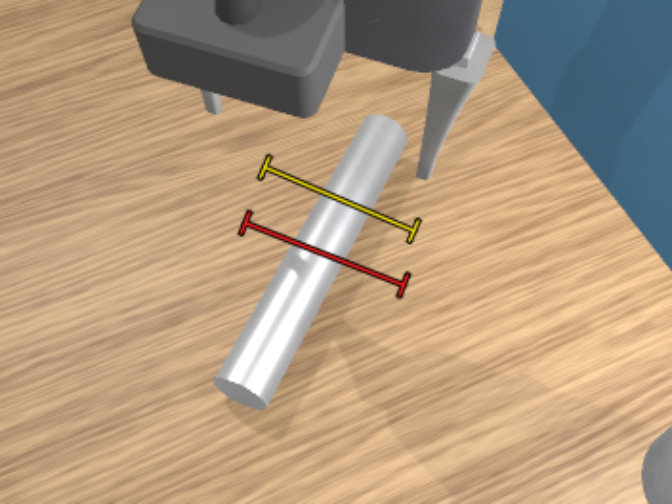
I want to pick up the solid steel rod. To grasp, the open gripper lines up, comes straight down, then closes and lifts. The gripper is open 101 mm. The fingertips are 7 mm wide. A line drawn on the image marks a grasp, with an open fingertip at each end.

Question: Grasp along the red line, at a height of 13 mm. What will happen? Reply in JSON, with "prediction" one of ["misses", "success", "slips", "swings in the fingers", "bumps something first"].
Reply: {"prediction": "success"}
